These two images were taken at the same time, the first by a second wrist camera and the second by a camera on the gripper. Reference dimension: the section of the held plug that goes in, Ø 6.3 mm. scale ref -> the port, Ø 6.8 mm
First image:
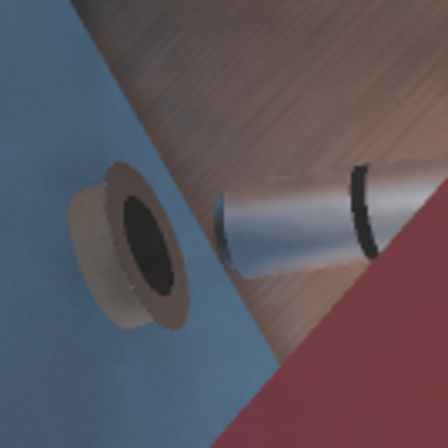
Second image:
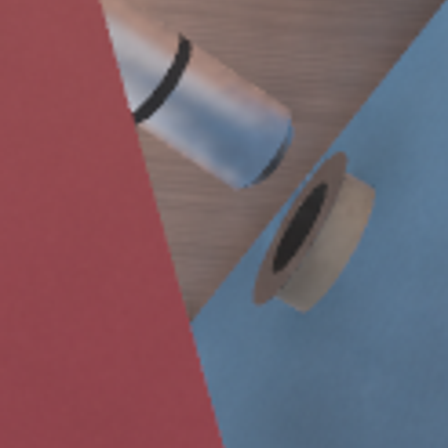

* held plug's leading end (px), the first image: x=225, y=233
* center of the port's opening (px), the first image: x=147, y=246
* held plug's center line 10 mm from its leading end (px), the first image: x=380, y=211
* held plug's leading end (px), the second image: x=271, y=155
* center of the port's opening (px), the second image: x=299, y=228
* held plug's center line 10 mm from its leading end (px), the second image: x=149, y=73
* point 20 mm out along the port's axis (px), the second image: x=33, y=75
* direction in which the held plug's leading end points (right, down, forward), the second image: [0.78, 0.55, 0.29]
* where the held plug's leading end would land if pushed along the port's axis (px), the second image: x=322, y=184
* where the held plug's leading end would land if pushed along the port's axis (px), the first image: x=167, y=251
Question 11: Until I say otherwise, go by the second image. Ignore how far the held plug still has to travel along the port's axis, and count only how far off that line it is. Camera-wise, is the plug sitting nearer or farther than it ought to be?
farther
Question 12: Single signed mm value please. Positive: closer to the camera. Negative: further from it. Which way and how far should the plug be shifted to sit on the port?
0.7
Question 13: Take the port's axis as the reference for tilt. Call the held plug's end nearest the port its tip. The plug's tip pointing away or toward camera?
away
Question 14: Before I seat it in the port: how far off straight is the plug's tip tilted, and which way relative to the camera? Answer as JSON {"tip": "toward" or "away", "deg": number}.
{"tip": "away", "deg": 9}
